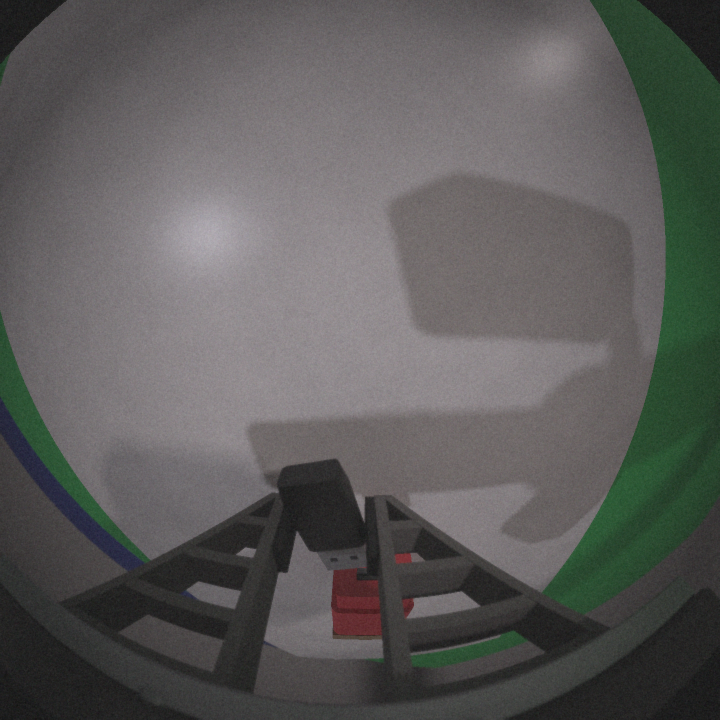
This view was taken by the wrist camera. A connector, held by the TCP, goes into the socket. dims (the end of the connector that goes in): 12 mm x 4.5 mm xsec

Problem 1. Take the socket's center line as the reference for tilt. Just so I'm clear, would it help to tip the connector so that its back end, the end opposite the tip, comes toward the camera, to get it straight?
Yes
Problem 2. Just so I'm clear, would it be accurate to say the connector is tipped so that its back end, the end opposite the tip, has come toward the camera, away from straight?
No
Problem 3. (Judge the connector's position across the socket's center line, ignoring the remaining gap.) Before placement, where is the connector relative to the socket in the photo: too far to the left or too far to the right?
It's too far to the left.
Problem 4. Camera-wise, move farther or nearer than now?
Farther
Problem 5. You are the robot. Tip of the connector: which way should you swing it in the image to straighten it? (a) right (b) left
b
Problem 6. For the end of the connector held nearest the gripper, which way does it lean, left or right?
left
